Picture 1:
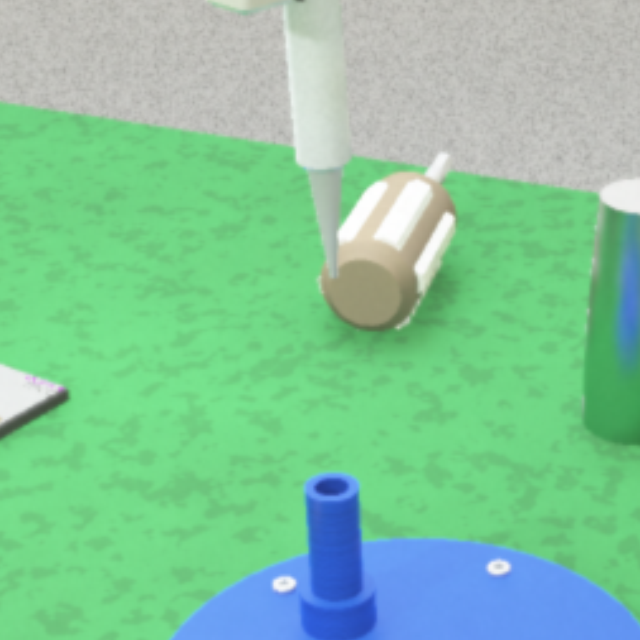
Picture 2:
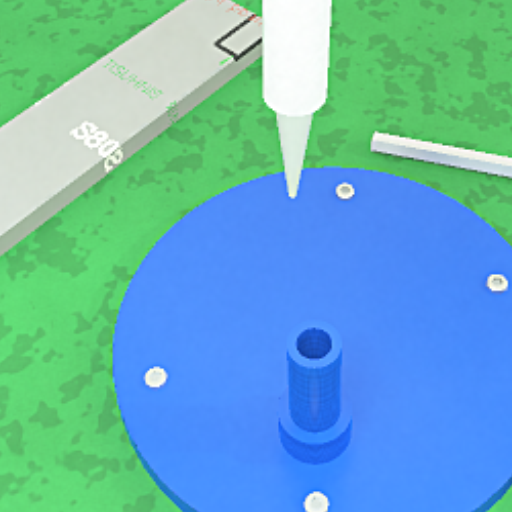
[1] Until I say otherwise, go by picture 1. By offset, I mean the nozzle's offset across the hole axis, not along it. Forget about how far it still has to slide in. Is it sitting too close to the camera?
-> No
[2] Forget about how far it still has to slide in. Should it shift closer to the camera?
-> Yes
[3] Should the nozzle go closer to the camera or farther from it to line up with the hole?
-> Closer
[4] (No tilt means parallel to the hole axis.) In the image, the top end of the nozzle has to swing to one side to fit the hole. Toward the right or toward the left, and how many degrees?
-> Toward the right, 1.6°
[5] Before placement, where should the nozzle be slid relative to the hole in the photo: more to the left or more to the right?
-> It should be slid more to the left.
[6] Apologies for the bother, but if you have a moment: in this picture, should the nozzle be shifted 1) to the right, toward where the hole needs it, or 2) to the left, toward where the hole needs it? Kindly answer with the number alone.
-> 2
